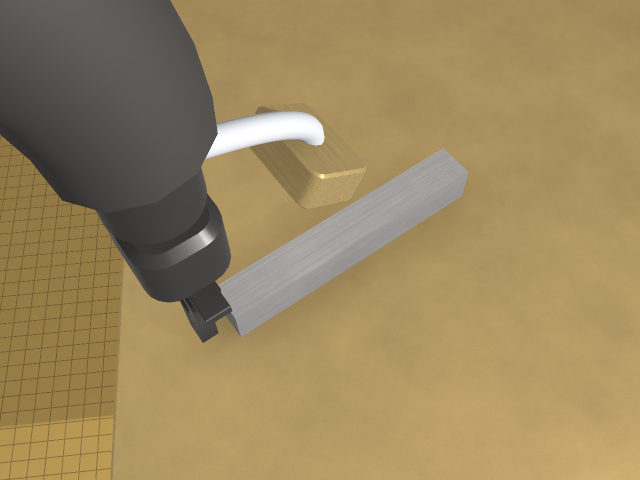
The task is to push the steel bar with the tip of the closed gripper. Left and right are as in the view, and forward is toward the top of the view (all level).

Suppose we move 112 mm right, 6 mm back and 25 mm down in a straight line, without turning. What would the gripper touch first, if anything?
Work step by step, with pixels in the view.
Path of the gripper's tip: [204, 328] to [381, 352]
Height above the table: 13 mm to -12 mm
After 15 mm, a finger hits the steel bar at [235, 326].
Answer: The steel bar
